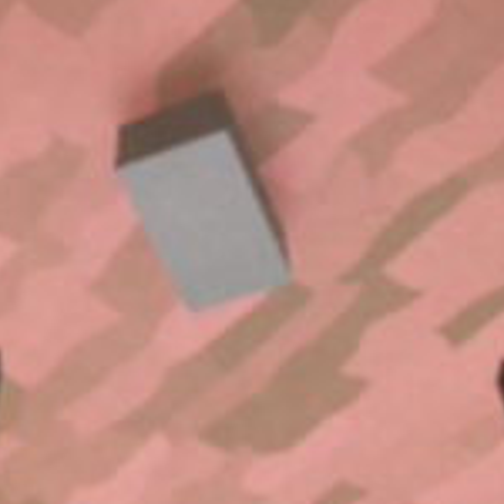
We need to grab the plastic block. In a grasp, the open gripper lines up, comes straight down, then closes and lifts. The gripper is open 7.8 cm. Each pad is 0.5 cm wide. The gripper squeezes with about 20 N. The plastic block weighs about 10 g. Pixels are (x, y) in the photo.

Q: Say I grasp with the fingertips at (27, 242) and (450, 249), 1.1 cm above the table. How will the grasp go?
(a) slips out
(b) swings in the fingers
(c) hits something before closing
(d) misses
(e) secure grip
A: e
